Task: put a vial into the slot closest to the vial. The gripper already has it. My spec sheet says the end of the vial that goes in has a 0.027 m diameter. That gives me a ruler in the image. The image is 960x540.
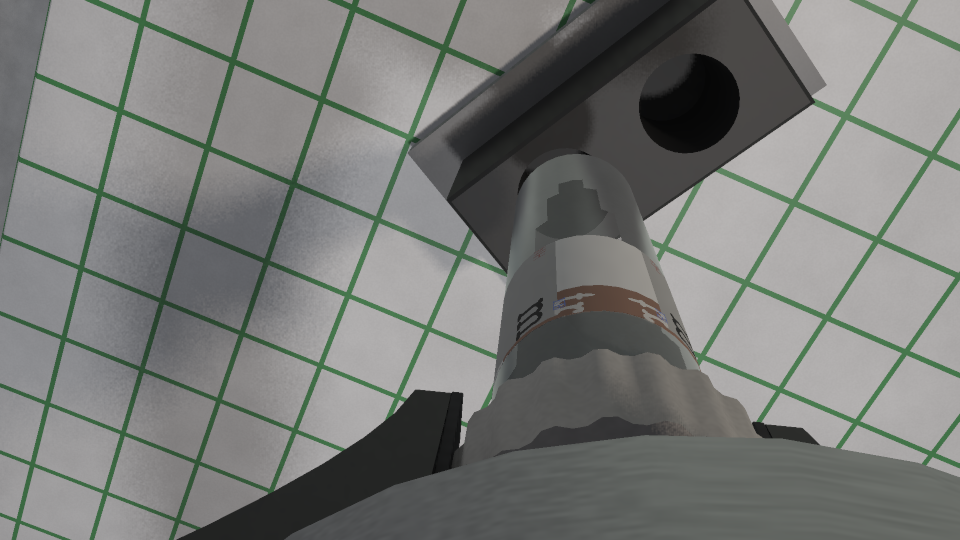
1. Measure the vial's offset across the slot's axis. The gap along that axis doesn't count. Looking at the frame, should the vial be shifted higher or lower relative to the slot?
Lower
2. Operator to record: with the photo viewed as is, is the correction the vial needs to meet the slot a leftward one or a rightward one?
Leftward
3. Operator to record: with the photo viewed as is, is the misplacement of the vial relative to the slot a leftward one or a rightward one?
Rightward
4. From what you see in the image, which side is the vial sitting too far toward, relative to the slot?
The right
